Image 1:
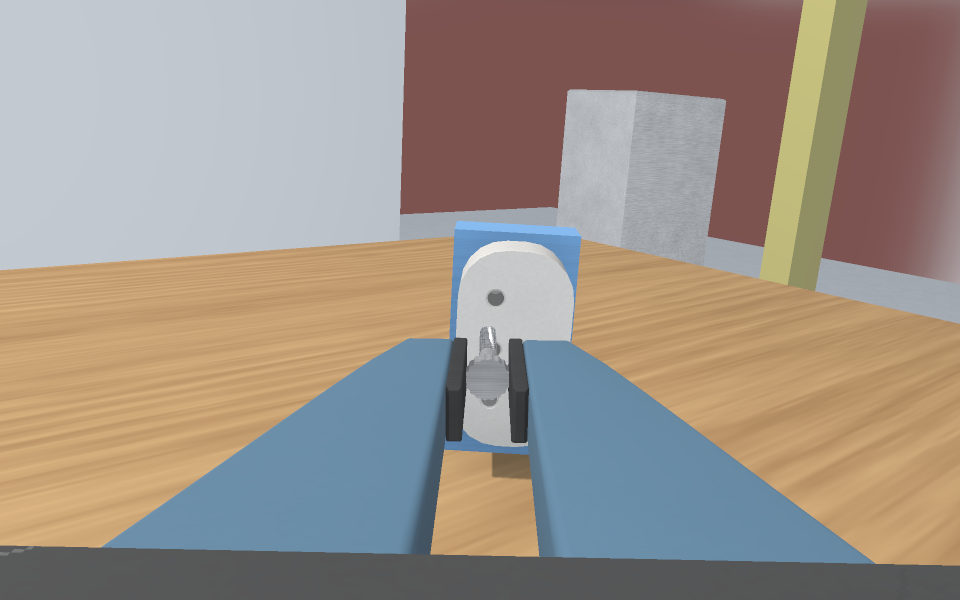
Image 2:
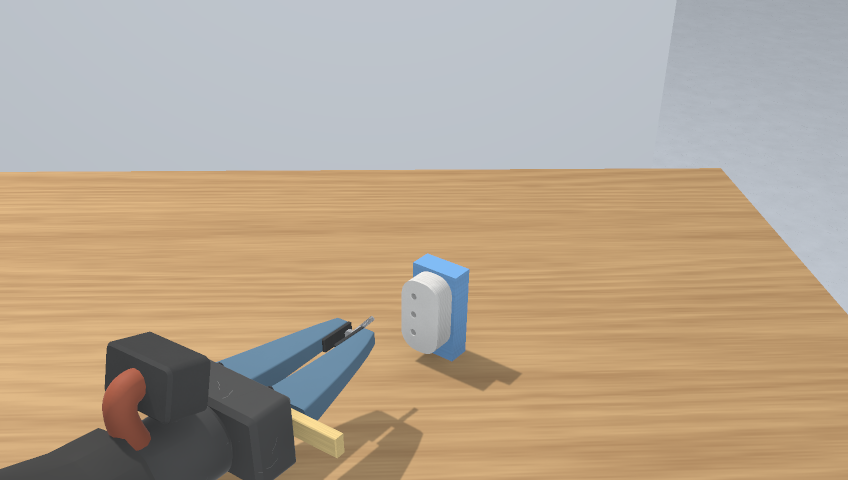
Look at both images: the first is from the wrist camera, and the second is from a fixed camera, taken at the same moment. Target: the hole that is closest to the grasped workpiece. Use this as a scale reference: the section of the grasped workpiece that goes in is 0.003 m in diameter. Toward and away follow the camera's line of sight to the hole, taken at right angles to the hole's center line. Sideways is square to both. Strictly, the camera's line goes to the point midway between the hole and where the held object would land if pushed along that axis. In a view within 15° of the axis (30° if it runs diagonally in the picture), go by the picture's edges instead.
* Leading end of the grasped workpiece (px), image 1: x=488, y=332
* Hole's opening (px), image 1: x=495, y=298
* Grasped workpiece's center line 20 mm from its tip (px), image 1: x=487, y=379
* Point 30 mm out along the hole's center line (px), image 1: x=496, y=337
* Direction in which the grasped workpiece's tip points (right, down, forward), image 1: [0.02, -0.35, 0.94]
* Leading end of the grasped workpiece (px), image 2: x=372, y=318
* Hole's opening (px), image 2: x=413, y=296
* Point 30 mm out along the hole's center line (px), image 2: x=381, y=318
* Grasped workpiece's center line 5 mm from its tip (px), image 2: x=366, y=322
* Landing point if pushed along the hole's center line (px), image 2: x=411, y=292
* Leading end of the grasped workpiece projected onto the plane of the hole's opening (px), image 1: x=488, y=287
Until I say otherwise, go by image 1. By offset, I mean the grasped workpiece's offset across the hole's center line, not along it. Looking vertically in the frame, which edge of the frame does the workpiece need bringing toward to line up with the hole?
The bottom edge
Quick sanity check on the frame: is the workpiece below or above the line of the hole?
Above
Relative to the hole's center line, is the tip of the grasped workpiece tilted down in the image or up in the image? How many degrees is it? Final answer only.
Up, 5°
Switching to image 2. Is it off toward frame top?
Yes
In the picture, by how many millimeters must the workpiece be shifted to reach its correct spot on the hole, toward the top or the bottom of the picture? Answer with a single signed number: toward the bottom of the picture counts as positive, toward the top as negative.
+3.0 mm
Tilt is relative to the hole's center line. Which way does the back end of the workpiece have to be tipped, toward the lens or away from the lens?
Toward the lens
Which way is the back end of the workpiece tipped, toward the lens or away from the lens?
Away from the lens
